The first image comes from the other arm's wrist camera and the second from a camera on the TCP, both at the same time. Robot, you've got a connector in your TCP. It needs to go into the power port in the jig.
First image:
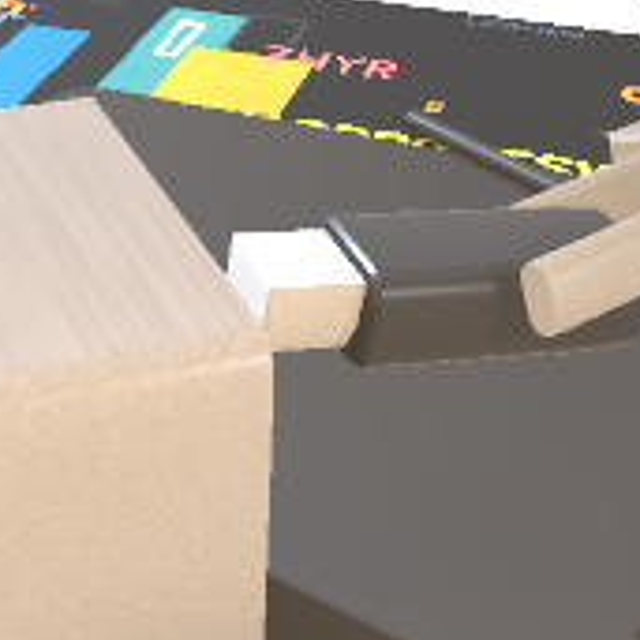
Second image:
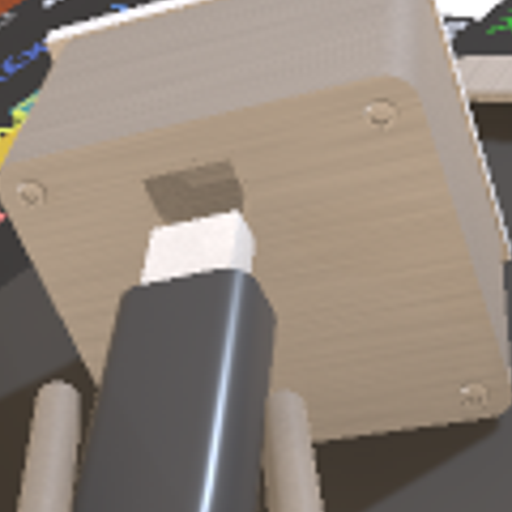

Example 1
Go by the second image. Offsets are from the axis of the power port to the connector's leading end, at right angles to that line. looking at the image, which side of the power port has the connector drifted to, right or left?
right

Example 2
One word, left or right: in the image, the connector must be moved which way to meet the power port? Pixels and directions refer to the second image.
left

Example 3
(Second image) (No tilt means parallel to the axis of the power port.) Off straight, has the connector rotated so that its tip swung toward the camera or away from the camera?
Toward the camera

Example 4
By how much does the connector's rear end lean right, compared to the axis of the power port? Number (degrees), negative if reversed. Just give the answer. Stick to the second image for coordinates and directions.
+2.8

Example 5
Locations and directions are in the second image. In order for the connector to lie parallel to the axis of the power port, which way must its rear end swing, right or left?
Left

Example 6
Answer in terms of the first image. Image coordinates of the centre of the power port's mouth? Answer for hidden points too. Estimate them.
[175, 309]

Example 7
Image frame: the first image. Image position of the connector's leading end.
[244, 297]

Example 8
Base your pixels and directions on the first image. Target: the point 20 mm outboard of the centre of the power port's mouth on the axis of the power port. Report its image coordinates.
[338, 281]

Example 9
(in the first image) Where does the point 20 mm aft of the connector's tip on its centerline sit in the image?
[398, 288]

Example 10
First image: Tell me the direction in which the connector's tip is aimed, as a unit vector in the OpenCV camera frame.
[-0.93, 0.11, -0.36]

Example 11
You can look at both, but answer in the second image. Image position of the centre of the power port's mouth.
[198, 199]

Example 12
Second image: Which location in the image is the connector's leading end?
[209, 244]

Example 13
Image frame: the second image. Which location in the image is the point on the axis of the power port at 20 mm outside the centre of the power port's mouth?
[174, 287]

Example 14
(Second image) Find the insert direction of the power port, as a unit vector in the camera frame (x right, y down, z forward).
[0.17, -0.53, 0.83]

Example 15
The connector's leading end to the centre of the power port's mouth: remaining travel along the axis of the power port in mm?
9.4 mm

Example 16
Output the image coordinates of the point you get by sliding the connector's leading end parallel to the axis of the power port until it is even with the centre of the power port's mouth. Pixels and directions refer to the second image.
[218, 204]

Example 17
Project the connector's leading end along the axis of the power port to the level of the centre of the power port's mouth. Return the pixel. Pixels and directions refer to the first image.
[168, 310]

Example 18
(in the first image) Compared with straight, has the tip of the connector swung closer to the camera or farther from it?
closer

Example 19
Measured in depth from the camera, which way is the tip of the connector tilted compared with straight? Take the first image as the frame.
Toward the camera

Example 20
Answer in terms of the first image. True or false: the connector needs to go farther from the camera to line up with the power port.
False
